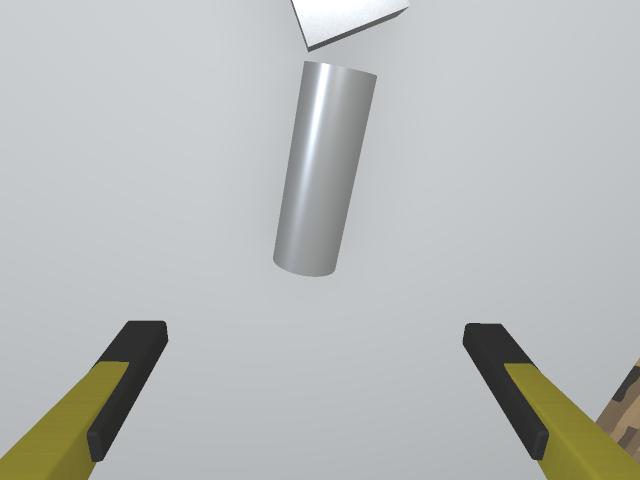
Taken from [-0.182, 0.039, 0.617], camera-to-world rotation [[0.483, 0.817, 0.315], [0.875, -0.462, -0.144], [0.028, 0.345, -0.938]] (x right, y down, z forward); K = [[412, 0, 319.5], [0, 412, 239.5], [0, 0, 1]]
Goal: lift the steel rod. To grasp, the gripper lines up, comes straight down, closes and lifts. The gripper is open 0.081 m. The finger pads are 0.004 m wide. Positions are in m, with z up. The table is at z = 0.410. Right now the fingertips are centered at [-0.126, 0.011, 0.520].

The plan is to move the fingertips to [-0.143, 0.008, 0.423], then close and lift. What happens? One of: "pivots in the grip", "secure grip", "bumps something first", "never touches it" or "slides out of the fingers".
secure grip

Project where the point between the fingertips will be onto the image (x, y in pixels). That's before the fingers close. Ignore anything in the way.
[292, 197]

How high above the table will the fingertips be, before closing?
0.013 m

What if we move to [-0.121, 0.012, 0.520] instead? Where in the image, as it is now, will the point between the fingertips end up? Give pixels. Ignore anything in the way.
[330, 345]

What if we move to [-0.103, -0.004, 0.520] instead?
[312, 411]

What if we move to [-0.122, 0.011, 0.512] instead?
[322, 326]

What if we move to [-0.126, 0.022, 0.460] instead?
[338, 238]

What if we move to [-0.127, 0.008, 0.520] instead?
[307, 332]

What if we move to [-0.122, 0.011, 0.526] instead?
[324, 356]

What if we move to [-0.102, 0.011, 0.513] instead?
[355, 375]

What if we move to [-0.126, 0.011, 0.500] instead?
[316, 297]
